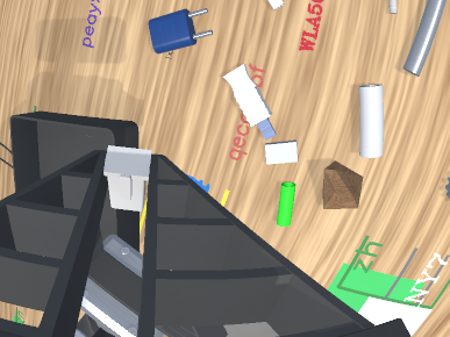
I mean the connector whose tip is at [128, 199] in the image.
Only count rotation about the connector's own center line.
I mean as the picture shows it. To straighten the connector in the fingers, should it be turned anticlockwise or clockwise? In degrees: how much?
2° anticlockwise
